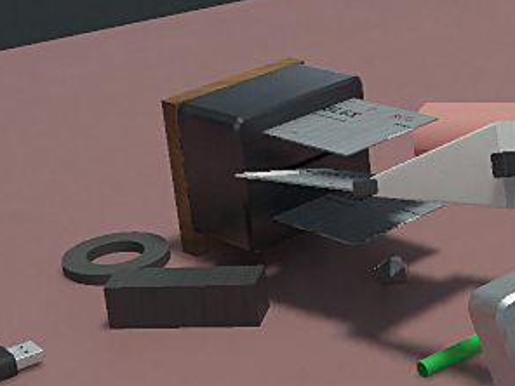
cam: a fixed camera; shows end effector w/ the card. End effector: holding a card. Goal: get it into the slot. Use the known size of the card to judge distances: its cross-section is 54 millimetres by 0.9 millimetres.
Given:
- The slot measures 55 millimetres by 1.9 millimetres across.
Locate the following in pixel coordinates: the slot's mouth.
[316, 158]
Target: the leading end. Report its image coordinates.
[281, 171]
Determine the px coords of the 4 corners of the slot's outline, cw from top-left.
[269, 174], [360, 138], [360, 142], [269, 179]
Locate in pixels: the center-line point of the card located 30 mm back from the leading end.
[333, 178]
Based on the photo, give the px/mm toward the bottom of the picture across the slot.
2.3
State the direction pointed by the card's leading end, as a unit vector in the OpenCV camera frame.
[-0.76, -0.08, 0.65]
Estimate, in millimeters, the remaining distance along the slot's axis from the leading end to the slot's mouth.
9.5 mm
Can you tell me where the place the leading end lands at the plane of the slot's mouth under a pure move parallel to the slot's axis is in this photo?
[266, 167]
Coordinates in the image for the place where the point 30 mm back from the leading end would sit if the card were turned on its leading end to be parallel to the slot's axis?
[328, 185]
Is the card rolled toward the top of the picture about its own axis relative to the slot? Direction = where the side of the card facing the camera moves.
yes
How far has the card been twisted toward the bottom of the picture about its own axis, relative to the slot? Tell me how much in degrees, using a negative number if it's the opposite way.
-16
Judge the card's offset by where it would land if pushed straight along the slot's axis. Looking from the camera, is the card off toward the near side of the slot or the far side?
Near side
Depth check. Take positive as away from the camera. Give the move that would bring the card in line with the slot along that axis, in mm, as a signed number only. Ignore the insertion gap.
+26.6
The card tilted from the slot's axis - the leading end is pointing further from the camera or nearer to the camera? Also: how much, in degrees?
nearer, 4°
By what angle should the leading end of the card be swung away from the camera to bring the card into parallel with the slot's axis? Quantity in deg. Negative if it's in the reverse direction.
4
